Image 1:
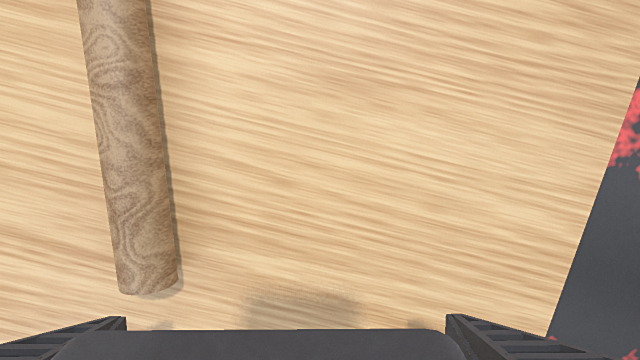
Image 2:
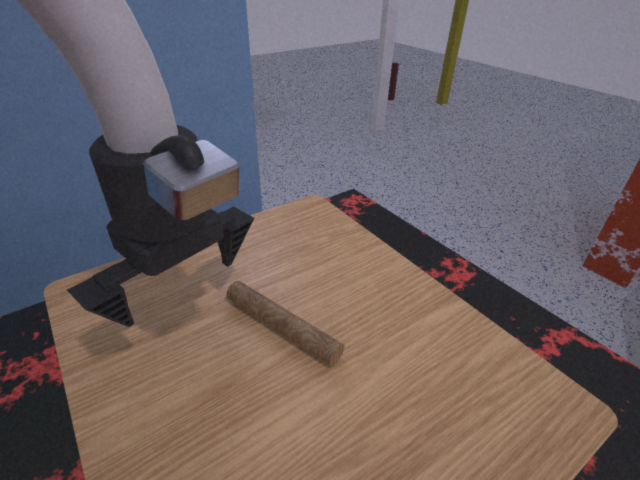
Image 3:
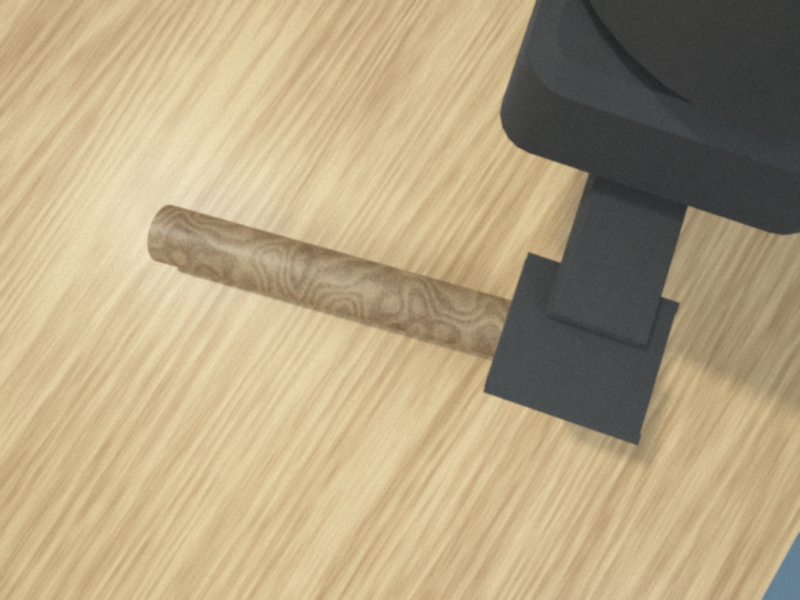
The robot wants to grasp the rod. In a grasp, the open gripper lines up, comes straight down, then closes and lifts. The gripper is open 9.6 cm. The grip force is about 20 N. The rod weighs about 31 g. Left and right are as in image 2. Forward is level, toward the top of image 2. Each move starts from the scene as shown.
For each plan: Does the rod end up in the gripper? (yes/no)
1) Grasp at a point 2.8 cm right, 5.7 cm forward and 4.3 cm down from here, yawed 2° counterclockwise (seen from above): no
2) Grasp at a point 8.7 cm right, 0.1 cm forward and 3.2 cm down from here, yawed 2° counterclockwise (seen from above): no
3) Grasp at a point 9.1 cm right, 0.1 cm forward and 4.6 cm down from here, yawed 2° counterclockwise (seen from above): yes
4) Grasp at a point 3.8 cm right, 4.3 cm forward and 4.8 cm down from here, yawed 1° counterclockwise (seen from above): yes
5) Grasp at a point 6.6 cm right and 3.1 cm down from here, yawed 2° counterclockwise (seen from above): no
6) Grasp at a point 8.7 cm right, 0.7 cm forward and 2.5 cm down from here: no
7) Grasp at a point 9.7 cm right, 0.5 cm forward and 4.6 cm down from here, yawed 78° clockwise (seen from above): no
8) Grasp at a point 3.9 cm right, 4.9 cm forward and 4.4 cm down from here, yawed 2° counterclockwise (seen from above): yes
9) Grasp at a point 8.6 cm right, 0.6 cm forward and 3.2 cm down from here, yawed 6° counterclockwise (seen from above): no
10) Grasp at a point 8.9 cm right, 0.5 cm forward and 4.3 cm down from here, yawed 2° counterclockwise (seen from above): yes
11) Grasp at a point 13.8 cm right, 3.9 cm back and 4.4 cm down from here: yes
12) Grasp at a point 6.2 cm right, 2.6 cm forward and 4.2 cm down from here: yes
